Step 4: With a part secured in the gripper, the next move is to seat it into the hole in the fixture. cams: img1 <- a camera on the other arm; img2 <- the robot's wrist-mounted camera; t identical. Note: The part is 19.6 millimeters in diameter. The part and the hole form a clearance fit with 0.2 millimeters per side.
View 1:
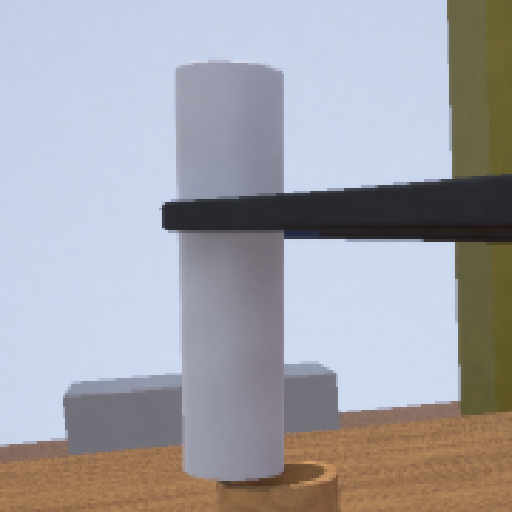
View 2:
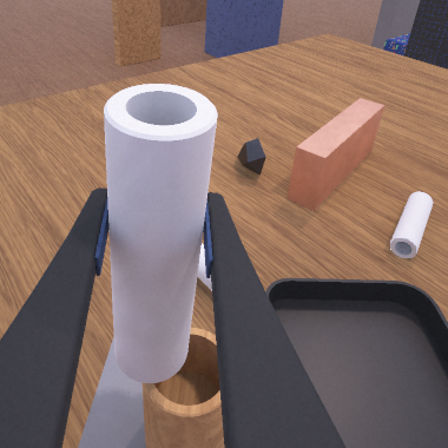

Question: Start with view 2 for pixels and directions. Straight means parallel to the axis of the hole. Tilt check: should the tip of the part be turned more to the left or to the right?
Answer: right

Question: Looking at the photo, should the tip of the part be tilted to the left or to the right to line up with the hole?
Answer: To the right.

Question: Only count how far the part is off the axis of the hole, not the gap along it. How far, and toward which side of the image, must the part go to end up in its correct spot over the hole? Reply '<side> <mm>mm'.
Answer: right 10mm

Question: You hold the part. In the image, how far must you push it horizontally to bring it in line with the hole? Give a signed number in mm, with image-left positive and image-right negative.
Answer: -10 mm

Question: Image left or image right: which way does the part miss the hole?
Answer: Image left

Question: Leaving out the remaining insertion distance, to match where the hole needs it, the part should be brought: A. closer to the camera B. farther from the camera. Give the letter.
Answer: A

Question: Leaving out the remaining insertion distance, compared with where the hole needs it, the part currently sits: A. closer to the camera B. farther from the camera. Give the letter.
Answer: B

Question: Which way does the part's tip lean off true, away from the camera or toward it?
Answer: Away
